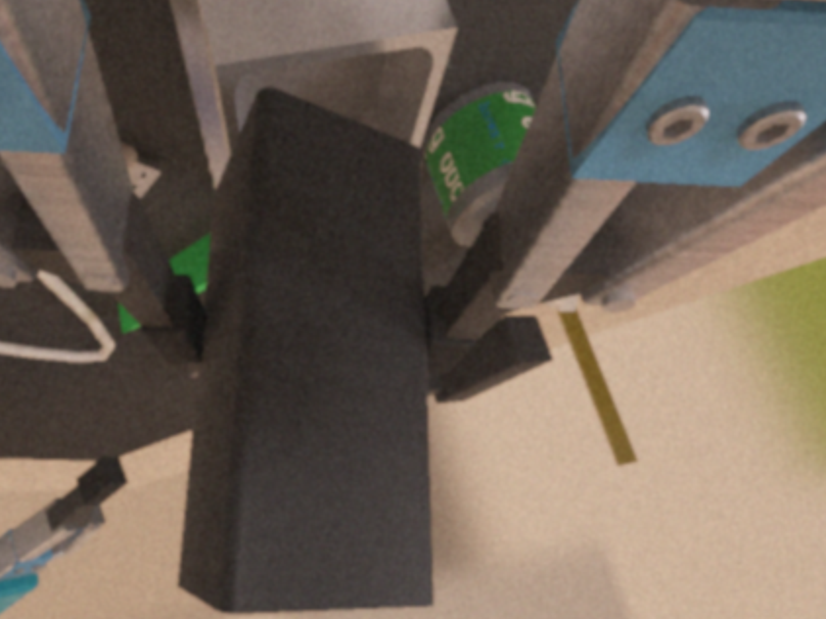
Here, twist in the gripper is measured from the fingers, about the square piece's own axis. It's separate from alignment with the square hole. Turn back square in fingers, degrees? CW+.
-23°

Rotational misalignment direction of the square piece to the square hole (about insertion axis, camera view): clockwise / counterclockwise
clockwise

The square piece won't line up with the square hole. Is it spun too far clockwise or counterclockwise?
It's spun 23° too far clockwise.

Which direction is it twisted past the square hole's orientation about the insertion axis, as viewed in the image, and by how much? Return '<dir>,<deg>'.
clockwise,23

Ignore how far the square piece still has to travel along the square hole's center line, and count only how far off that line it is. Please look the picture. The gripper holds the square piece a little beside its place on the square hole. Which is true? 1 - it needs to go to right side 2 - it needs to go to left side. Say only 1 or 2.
1

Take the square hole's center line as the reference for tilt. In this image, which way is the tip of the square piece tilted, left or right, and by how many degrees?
Right, 15 degrees
